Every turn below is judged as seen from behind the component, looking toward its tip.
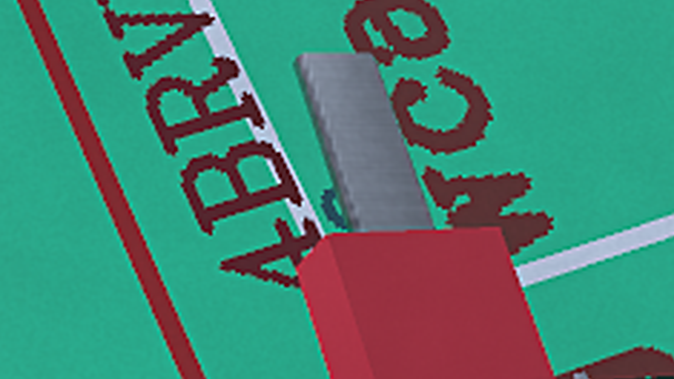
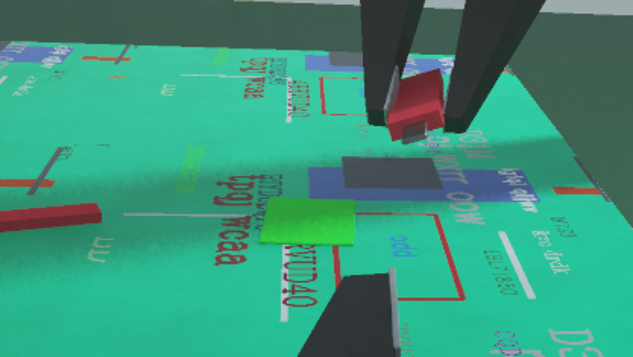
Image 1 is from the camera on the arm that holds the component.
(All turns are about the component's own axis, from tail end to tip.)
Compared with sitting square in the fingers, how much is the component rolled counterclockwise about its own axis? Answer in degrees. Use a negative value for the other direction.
-20
